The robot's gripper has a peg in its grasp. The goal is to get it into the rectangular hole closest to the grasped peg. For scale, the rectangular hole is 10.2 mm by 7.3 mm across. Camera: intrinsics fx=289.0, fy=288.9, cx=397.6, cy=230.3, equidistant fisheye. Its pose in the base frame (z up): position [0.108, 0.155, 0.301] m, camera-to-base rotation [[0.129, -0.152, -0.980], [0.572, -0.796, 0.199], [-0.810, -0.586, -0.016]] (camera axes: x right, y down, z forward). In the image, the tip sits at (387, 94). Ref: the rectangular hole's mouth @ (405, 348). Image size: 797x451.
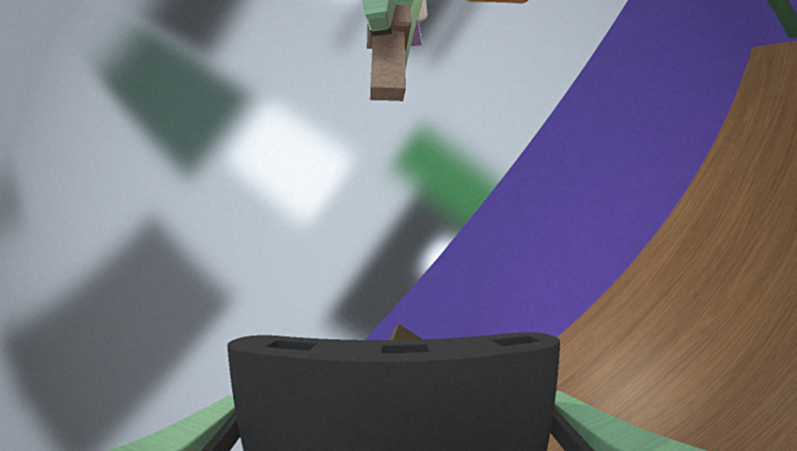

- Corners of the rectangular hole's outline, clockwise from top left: (383, 344), (427, 343), (431, 351), (382, 353)
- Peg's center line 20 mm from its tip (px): (387, 42)
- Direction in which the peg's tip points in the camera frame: [0.01, 0.99, -0.15]
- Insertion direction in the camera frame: [0.01, 0.99, -0.15]
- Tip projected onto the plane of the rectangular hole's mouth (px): (388, 348)
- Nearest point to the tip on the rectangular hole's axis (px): (402, 94)
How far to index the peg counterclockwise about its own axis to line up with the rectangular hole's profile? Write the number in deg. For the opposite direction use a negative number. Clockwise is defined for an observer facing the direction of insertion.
-5
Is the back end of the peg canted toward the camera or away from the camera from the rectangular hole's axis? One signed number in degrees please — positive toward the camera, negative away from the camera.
0
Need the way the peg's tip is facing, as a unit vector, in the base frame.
[0.00, -0.81, -0.59]
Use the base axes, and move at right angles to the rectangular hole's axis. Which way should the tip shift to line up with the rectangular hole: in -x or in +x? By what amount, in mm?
+x, 0.4 mm
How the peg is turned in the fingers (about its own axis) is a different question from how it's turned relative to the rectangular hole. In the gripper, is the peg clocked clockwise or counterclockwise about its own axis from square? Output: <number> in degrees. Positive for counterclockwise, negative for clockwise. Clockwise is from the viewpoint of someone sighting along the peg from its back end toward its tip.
15
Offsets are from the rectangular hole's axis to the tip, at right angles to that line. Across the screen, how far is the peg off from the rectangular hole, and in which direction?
3.8 mm to the left
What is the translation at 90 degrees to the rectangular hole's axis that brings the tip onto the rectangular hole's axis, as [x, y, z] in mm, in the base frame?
[0.4, 2.2, -3.0]
